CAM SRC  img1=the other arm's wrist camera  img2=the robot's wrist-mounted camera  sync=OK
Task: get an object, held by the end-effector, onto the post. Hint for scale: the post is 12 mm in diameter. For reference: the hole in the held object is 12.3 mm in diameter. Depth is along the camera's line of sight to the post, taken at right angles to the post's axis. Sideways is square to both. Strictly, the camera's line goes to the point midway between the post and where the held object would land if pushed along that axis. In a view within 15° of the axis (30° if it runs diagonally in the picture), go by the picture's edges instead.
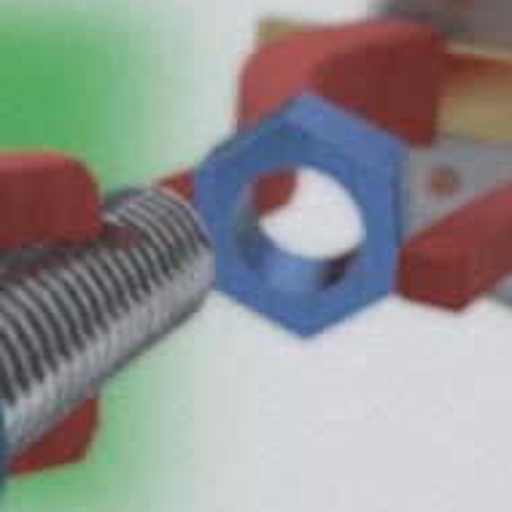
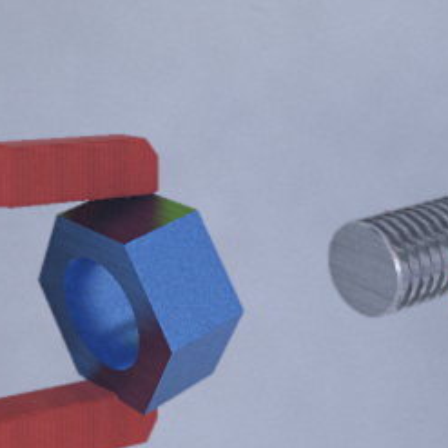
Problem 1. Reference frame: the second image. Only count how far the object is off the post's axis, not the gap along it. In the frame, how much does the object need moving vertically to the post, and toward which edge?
5.2 mm, toward the bottom edge
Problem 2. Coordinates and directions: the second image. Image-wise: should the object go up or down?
Down
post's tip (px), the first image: (150, 253)
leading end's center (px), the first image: (296, 230)
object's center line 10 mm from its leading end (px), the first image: (312, 198)
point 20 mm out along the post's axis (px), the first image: (237, 197)
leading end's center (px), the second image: (171, 276)
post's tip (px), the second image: (361, 270)
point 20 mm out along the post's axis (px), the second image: (236, 308)
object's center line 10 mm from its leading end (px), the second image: (101, 312)
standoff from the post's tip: 25.7 mm
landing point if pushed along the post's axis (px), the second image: (336, 231)
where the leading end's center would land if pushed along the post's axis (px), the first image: (194, 309)
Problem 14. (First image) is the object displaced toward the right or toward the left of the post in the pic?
toward the right
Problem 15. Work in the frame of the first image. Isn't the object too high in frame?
No
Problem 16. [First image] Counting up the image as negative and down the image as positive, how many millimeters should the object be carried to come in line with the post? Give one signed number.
-4.0 mm
